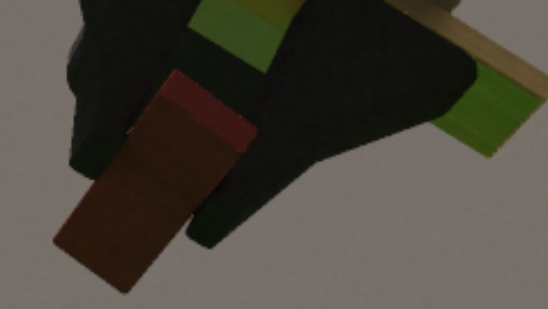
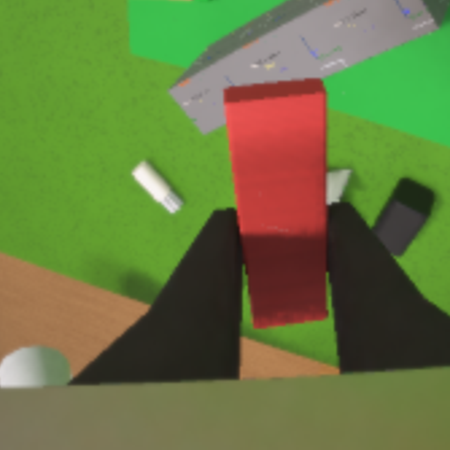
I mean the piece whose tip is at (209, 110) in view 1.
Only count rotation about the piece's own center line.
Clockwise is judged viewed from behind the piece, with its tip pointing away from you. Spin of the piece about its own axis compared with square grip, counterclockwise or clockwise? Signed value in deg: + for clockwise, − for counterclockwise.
-6
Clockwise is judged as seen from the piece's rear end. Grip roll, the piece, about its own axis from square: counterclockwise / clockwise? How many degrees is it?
counterclockwise, 6°
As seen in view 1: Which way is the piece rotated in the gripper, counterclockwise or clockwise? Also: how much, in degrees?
clockwise, 6°
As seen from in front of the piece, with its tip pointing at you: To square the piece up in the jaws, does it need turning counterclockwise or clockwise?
counterclockwise
